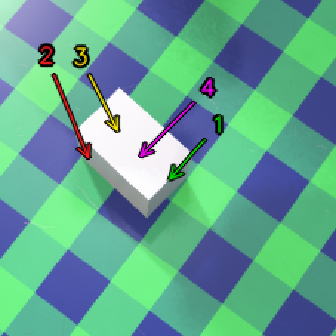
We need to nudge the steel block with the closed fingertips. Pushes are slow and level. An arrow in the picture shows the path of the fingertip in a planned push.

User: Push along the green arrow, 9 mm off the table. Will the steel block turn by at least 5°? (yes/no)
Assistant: yes
